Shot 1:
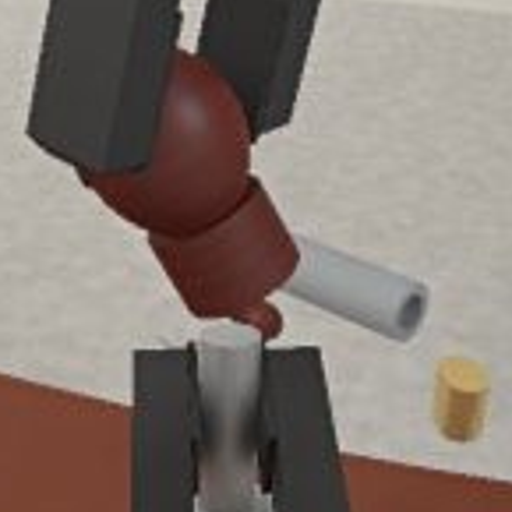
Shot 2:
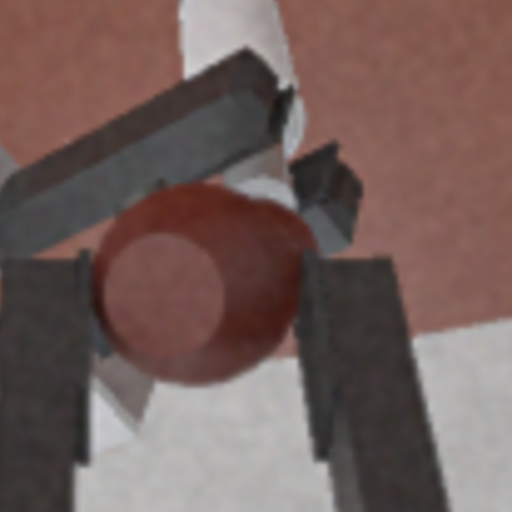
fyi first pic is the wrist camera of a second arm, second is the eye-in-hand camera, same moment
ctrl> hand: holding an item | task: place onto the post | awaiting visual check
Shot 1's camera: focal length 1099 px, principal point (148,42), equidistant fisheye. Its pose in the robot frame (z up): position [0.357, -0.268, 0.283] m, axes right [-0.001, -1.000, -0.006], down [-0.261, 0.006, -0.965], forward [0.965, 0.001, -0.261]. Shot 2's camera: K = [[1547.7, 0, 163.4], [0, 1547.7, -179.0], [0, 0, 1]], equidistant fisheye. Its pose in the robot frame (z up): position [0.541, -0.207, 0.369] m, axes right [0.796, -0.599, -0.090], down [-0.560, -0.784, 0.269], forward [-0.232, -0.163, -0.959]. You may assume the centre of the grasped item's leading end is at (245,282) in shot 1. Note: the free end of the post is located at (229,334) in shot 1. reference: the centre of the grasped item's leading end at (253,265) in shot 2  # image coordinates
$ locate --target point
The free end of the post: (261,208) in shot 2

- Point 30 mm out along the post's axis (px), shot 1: (234,113)
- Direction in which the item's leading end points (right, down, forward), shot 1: [0.49, 0.86, 0.16]
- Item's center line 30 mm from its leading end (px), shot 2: (171,293)
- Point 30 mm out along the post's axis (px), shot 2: (282,336)
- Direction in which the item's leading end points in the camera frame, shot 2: [0.31, 0.18, 0.93]
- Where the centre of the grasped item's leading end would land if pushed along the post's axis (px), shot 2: (248,231)
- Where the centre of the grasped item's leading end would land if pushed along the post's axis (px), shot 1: (243,343)
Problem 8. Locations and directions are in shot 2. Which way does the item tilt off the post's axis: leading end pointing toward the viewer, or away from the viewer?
Away
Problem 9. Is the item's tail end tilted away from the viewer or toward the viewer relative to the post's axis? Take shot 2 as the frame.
Toward
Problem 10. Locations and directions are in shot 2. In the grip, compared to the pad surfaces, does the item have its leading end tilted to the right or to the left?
Right
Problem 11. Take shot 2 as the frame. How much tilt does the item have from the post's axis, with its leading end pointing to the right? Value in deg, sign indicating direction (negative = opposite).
15
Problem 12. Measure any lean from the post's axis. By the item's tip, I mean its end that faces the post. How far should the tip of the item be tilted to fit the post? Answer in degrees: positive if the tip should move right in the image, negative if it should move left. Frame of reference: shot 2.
-15°
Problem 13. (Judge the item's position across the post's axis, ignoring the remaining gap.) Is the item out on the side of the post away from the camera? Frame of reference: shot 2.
Yes
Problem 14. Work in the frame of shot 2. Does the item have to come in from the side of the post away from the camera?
Yes
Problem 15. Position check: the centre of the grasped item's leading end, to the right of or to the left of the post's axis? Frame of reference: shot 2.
Left
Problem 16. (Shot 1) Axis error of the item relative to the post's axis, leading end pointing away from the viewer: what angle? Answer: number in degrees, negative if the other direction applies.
6
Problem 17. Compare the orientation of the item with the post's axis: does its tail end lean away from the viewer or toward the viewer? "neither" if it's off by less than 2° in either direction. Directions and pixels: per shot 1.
Toward
